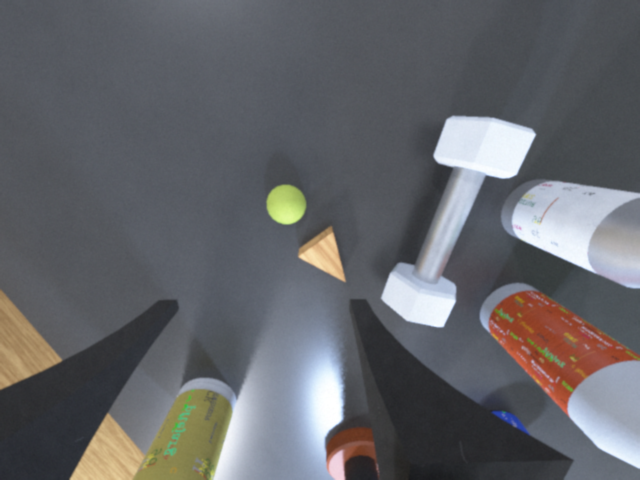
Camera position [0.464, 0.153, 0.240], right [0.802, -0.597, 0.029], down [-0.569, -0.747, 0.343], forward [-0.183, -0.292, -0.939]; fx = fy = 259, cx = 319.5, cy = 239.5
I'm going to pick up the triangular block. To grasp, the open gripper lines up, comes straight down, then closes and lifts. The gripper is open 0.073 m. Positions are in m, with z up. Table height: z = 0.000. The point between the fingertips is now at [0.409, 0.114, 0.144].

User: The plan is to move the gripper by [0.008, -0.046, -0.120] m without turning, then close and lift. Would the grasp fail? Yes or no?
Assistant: Yes

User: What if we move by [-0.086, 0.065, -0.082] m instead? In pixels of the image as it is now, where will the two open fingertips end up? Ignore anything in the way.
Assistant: [79, 238] and [184, 239]

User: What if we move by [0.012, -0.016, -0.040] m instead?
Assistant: [246, 272] and [372, 272]
